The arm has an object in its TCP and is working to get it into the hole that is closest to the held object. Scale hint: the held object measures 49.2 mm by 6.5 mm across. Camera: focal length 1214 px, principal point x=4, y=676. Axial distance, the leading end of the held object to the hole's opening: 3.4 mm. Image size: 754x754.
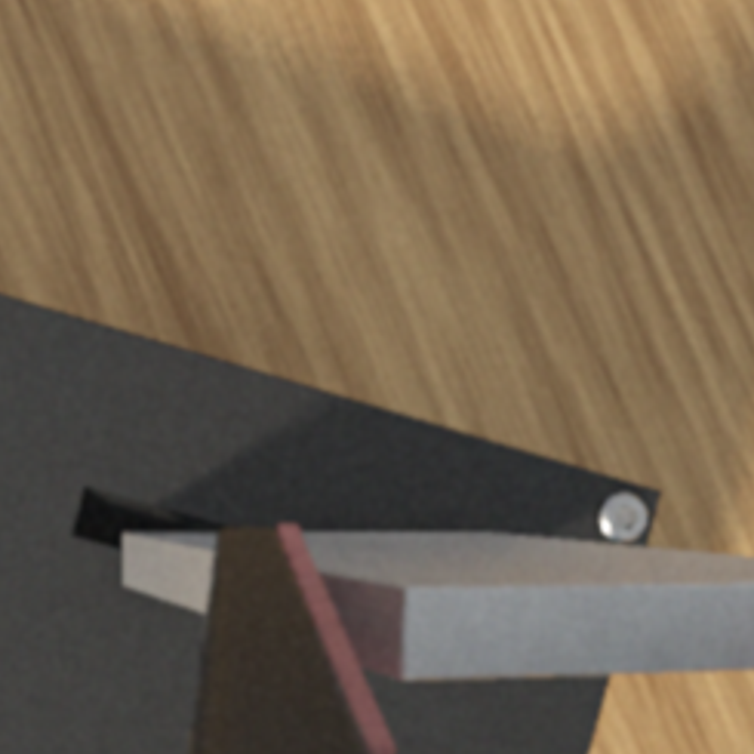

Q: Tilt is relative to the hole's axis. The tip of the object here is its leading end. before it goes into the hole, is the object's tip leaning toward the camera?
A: yes
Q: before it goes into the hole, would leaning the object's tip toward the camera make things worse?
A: yes
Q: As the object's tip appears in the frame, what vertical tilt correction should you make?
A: Tip tilted down
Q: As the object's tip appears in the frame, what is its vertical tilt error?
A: Tip tilted up
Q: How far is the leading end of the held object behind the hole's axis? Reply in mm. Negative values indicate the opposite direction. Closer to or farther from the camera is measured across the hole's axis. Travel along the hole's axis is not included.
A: +6
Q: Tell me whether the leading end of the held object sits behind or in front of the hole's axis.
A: behind
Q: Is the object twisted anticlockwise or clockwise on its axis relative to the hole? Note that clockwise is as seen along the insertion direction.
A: anticlockwise
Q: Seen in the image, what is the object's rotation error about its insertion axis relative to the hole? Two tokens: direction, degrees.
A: anticlockwise 16
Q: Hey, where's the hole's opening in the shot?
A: x=255, y=560
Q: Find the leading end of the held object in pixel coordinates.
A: x=305, y=557
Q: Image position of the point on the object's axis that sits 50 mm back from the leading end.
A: x=536, y=597
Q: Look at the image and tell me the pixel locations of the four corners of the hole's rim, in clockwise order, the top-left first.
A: x=84, y=485, x=434, y=584, x=421, y=633, x=70, y=536
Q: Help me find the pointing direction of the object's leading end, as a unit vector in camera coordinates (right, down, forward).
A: [-0.18, -0.17, 0.97]
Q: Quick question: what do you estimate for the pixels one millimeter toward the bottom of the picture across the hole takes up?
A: 7.6
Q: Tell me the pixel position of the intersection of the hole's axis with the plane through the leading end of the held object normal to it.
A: x=263, y=559
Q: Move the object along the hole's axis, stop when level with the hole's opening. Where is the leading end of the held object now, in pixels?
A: x=296, y=558
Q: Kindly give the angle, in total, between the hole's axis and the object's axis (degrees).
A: 8°
